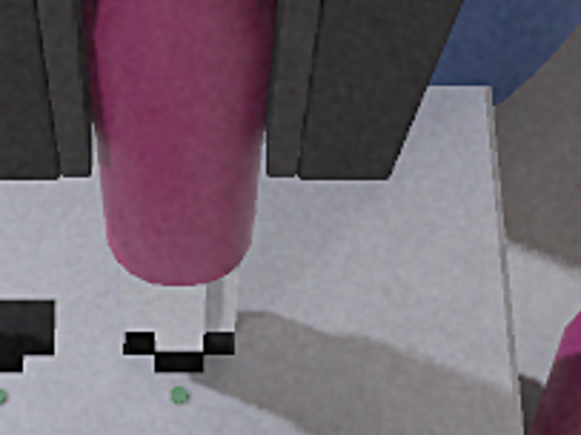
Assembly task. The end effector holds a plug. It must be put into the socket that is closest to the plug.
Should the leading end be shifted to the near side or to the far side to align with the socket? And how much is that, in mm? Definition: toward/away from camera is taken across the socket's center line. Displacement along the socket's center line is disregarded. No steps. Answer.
Near side, 0.1 mm

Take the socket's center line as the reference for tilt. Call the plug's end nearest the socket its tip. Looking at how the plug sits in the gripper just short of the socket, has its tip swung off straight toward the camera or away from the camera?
Its tip has swung 4° away from the camera.

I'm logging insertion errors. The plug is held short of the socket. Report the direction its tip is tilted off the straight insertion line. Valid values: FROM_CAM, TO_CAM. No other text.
FROM_CAM
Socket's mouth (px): [178, 326]
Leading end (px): [179, 304]
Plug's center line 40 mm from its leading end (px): [179, 50]
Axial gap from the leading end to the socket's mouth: 4.3 mm
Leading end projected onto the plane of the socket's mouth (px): [179, 325]
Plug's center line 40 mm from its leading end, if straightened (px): [174, 17]
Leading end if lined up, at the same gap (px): [178, 305]
